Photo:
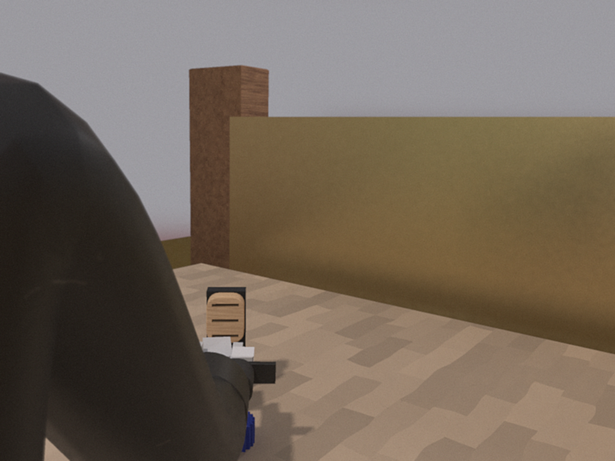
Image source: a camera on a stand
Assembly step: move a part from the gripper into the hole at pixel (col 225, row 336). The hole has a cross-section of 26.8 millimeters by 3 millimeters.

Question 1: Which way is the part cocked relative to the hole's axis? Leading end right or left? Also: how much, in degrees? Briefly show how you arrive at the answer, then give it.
Leading end at (216, 338)
20 mm back along its center line: (217, 348)
If it were straight, that would be at (215, 345)
The difference has a component of 2.7 px right
At about 1.08 px/mm, that's 2.7 / 1.08 = 2.5 mm
Its back end leans asin(2.5 / 20) = 7° that way, so its leading end points left
Answer: 7° left

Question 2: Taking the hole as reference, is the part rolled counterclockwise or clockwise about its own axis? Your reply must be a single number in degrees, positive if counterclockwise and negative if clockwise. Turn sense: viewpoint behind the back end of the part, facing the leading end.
-1

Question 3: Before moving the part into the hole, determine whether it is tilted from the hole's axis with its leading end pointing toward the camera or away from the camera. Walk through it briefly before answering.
Leading end at (216, 338)
20 mm back along its center line: (217, 348)
If it were straight, that would be at (215, 345)
The difference has a component of 2.3 px away from the camera
At about 1.02 px/mm, that's 2.3 / 1.02 = 2.3 mm
Its back end leans asin(2.3 / 20) = 7° that way, so its leading end points toward the camera
Answer: toward

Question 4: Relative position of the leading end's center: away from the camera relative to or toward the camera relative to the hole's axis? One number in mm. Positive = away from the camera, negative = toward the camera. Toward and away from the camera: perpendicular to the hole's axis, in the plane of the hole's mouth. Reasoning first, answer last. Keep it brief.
Leading end at (216, 338), hole at (225, 336)
Gap along the axis ≈ 23.0 mm
Pushed straight in, it lands at (218, 330)
Its miss has a component of 4.7 px toward the camera
Scale that way ≈ 0.95 px/mm
Offset = 4.7 / 0.95 = 4.9 mm
Answer: -4.9
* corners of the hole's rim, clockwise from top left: (211, 334), (238, 334), (238, 337), (211, 337)
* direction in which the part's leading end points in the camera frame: [-0.20, -0.29, 0.94]
